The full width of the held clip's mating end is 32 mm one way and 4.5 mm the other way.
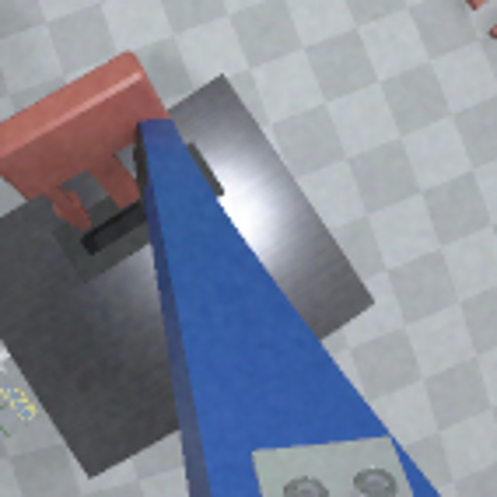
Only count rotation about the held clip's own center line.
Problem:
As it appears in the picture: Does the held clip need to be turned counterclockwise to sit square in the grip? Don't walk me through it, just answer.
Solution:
no
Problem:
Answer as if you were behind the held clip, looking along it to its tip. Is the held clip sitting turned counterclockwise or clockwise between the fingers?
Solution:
counterclockwise
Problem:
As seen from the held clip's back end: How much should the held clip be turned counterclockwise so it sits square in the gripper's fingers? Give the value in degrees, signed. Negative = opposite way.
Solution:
-22.5
